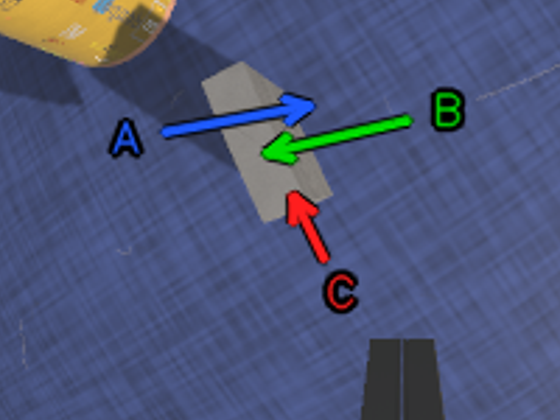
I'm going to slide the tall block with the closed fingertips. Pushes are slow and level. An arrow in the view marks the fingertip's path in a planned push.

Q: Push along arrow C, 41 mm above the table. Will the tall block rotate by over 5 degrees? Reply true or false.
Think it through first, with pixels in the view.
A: The push goes from [324, 258] to [293, 196].
In the view, it goes mostly up.
The center of mass is at [275, 146]. Projected to the push's height, it's at [267, 144].
The push's line passes through the center of mass.
Pushing up, through the center of mass, slides it with almost no turn.
Answer: false
